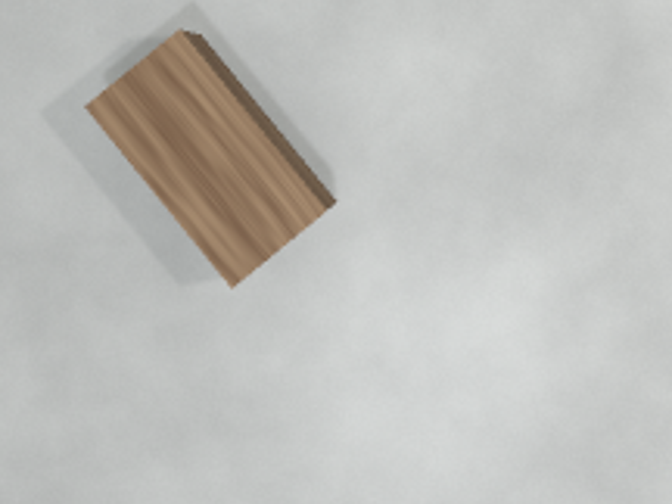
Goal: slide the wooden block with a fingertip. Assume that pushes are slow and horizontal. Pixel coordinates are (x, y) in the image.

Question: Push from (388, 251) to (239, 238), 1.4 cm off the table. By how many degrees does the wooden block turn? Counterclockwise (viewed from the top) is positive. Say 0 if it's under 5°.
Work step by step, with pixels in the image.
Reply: In the image, it goes mostly left.
The center of mass is at (215, 155).
The push's line passes below the center of mass.
Pushing left, below the center of mass, turns it clockwise.
Answer: -22
